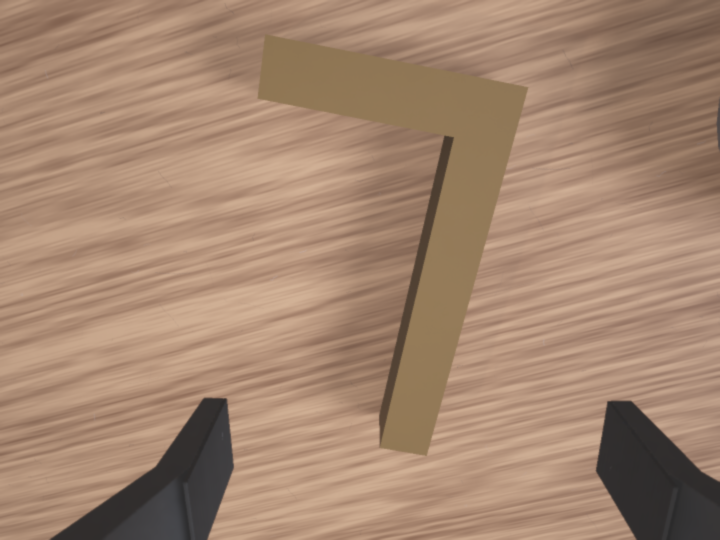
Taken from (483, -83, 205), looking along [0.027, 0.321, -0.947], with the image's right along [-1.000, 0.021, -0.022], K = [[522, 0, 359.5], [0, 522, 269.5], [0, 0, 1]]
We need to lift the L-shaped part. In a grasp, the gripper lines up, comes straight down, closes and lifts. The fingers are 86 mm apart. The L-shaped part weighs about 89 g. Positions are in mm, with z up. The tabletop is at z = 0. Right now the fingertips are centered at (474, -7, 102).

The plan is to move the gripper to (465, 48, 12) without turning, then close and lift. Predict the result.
It's held firmly, and lifts cleanly.
